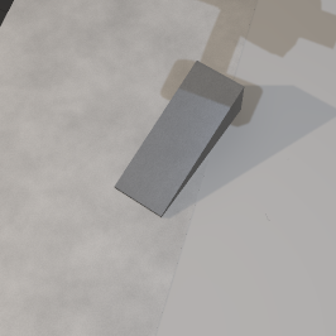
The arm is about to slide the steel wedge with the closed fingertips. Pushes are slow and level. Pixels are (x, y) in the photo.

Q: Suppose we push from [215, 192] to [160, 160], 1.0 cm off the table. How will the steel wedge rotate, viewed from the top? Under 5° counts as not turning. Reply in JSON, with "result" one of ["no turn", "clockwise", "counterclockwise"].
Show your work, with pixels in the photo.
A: In the photo, it goes mostly left.
The center of mass is at [191, 125].
The push's line passes below the center of mass.
Pushing left, below the center of mass, turns it clockwise.
Answer: {"result": "clockwise"}
